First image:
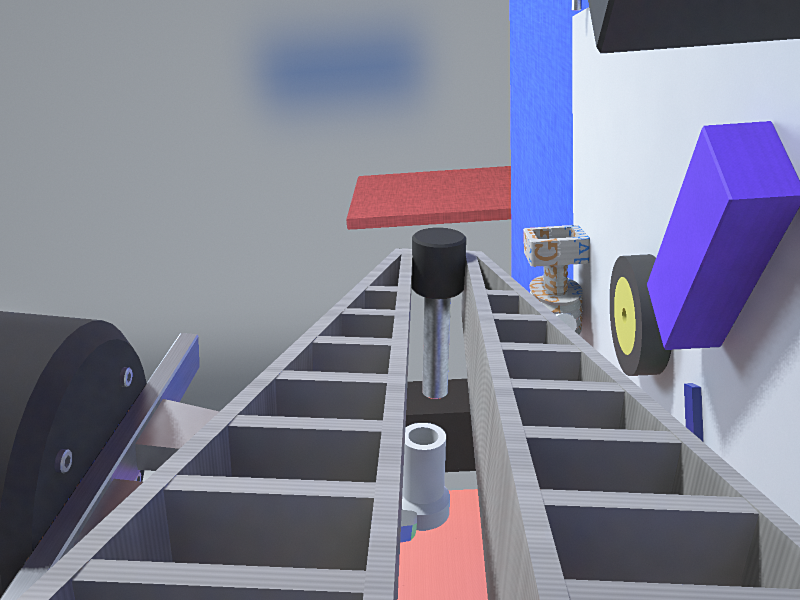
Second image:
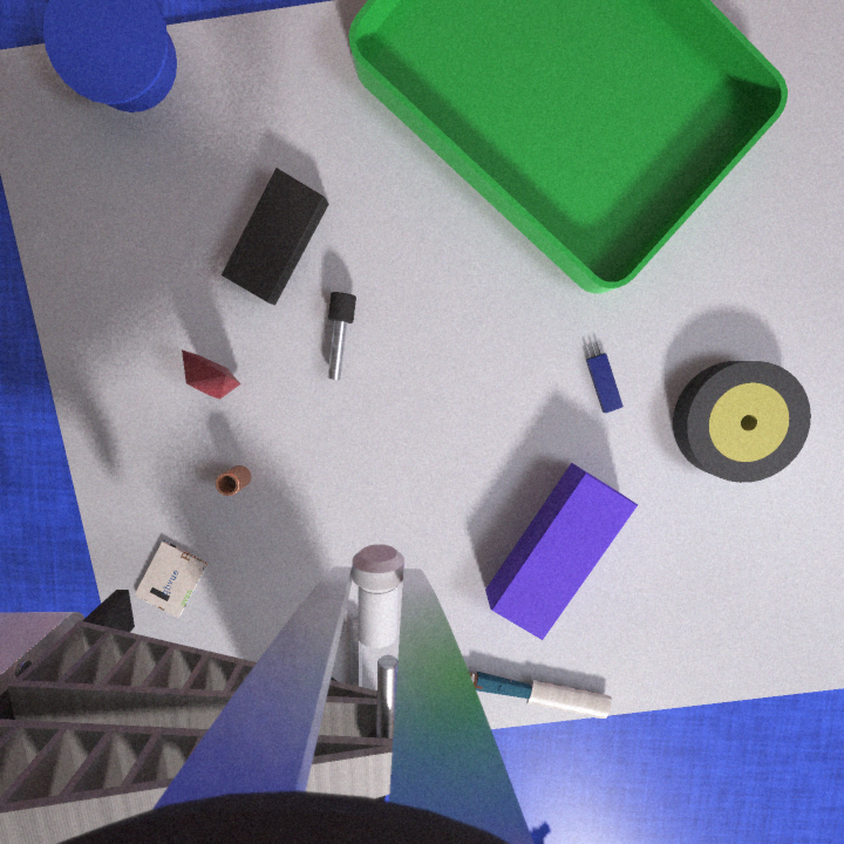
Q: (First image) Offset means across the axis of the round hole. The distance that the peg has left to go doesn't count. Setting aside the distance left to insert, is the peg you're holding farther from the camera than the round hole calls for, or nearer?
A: Farther
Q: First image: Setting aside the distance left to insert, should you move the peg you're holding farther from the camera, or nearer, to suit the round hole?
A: Nearer
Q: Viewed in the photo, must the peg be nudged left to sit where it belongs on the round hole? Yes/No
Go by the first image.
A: Yes
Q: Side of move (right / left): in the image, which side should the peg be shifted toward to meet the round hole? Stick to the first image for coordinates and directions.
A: Left
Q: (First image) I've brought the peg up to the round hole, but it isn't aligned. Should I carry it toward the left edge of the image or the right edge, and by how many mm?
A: The left edge, 2.4 mm
